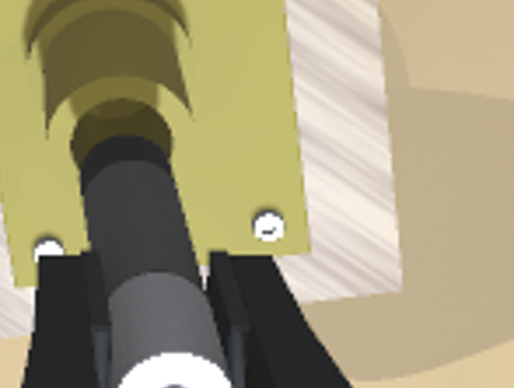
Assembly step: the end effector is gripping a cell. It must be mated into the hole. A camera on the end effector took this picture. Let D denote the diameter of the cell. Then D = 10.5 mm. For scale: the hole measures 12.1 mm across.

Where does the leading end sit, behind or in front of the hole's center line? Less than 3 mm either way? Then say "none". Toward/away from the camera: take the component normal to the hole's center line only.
none
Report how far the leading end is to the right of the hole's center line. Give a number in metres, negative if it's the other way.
0.000
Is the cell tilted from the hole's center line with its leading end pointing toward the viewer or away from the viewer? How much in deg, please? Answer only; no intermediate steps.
away, 1°
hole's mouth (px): (121, 145)
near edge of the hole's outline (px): (115, 98)
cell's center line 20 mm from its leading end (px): (144, 265)
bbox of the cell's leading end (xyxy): [80, 134, 170, 216]
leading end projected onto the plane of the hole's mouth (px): (120, 140)
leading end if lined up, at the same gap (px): (126, 180)
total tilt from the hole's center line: 2°
